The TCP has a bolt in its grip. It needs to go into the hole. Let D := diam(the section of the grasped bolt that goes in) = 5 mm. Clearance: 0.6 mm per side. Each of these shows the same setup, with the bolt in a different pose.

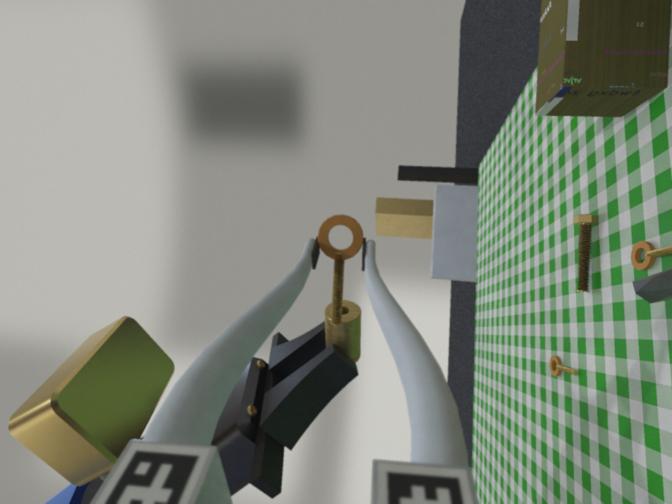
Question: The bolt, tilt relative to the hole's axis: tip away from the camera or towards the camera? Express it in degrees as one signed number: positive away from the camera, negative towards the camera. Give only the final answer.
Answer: -20
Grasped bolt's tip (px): [336, 323]

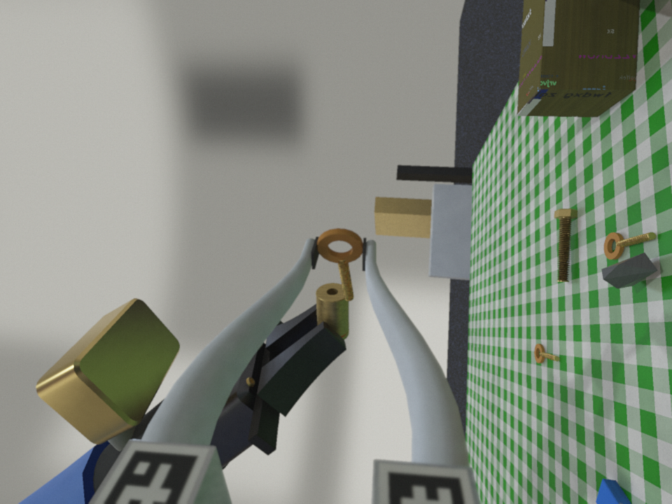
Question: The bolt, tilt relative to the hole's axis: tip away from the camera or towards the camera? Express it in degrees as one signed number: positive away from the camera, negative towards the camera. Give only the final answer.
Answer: 20
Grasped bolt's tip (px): [349, 297]
